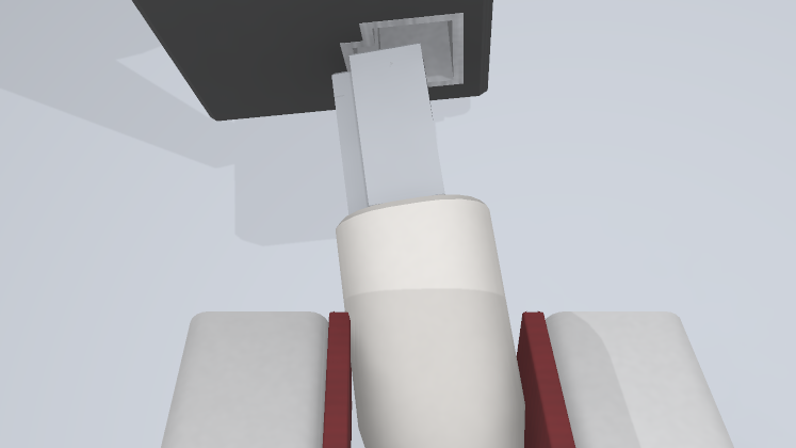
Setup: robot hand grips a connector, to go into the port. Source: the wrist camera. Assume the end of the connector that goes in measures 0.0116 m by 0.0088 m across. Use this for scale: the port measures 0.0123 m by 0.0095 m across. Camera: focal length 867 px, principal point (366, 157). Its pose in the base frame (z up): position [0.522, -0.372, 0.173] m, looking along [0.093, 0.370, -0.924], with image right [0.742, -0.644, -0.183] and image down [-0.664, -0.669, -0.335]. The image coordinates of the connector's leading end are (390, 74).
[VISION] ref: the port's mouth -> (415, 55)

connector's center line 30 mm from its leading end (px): (437, 387)
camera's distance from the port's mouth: 8.6 cm
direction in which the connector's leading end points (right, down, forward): [-0.12, -0.93, 0.35]
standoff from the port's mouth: 1.6 mm
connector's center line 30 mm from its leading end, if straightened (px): (414, 389)
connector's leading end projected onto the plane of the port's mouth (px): (389, 59)

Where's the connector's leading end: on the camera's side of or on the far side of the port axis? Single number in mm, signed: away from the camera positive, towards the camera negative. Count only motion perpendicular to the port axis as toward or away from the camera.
0.3

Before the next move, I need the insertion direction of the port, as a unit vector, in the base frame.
[0.61, 0.79, -0.02]

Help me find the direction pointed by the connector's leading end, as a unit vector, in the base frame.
[0.56, 0.83, 0.01]

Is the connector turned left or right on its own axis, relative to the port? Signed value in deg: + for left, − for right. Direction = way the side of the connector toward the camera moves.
2

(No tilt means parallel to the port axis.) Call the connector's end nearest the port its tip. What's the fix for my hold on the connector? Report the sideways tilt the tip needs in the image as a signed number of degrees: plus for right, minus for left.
4°

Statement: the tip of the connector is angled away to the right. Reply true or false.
false

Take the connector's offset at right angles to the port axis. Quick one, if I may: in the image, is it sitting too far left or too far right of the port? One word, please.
left

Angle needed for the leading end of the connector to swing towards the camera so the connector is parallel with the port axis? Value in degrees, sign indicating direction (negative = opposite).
-1
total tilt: 4°
